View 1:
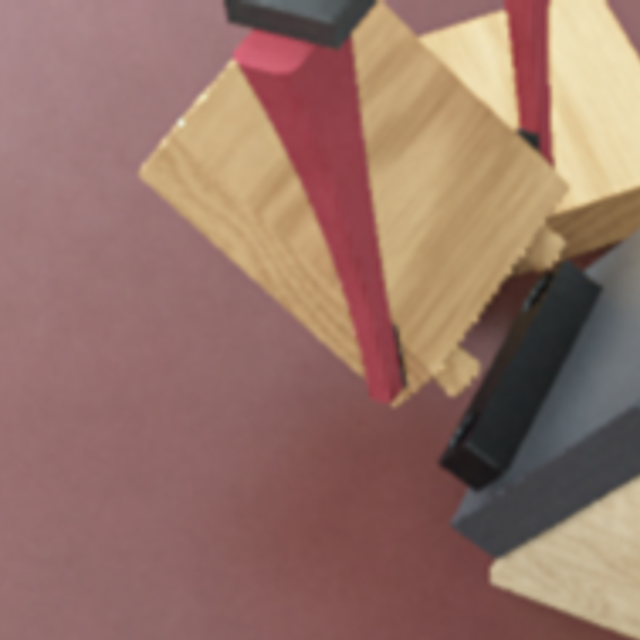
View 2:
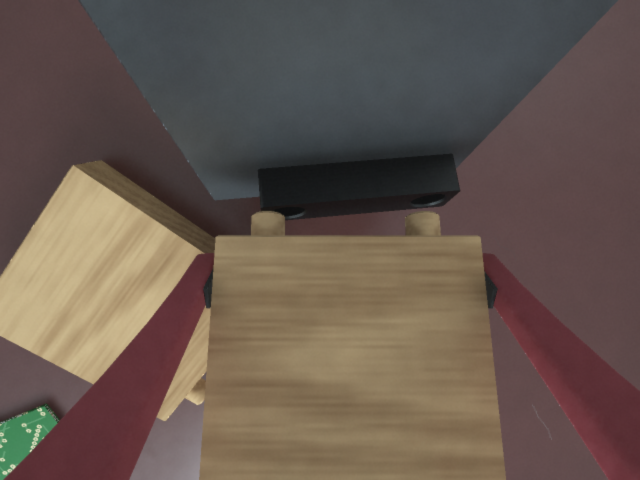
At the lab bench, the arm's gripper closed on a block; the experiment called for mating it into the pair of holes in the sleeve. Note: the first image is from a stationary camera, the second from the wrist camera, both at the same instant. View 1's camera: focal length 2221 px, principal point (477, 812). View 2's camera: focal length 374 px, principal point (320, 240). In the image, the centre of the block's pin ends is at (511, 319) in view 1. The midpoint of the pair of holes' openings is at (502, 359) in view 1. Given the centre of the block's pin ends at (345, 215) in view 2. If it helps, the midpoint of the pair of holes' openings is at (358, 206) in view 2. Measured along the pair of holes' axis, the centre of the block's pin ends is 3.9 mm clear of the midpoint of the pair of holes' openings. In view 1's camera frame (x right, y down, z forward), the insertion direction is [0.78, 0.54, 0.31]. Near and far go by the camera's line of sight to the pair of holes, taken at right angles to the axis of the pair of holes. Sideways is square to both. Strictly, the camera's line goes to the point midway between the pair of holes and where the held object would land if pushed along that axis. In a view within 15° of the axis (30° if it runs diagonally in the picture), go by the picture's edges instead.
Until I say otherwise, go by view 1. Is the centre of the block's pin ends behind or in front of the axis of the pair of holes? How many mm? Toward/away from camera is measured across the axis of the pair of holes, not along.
in front, 2.1 mm
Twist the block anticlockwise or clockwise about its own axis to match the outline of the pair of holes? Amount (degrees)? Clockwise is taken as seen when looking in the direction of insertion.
clockwise, 3 degrees
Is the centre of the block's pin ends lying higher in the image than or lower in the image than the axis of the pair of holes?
higher
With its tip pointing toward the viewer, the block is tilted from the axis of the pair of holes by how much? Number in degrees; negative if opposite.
+3
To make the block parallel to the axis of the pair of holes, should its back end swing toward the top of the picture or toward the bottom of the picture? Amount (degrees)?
down, 5 degrees
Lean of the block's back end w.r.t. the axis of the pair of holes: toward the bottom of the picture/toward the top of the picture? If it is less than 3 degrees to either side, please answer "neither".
up
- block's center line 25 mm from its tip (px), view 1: (420, 234)
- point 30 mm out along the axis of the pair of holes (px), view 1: (386, 270)
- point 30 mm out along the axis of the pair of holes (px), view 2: (374, 320)
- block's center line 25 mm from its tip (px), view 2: (346, 317)
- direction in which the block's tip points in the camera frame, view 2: [0.00, -0.97, 0.24]
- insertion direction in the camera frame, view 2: [-0.11, -0.97, 0.22]
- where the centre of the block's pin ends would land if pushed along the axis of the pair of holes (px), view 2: (343, 200)
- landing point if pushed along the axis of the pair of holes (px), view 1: (526, 331)
